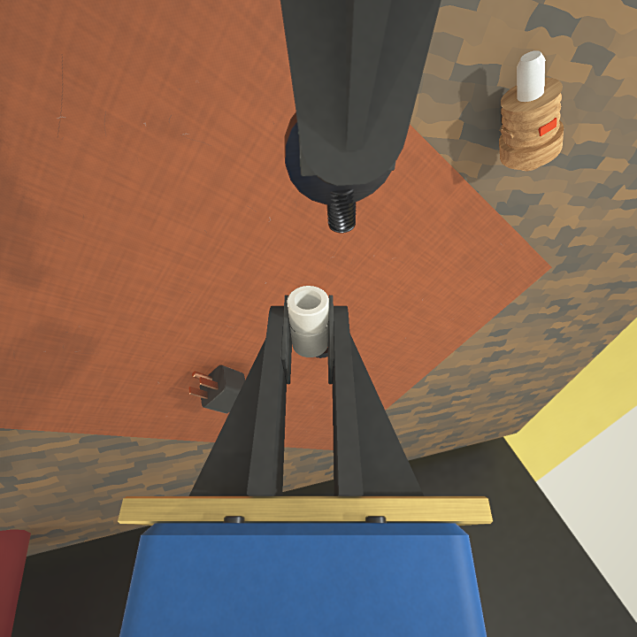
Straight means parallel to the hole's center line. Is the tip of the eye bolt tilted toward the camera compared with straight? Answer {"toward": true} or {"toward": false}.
{"toward": false}

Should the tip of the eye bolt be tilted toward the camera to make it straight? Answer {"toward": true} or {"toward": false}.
{"toward": true}

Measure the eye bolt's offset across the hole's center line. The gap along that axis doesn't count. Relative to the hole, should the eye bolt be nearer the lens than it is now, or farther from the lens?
Nearer

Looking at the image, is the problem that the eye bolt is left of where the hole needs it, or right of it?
It's right of it.

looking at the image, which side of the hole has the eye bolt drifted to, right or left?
right

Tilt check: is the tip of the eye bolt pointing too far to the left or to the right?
right

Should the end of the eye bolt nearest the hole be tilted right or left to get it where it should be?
left
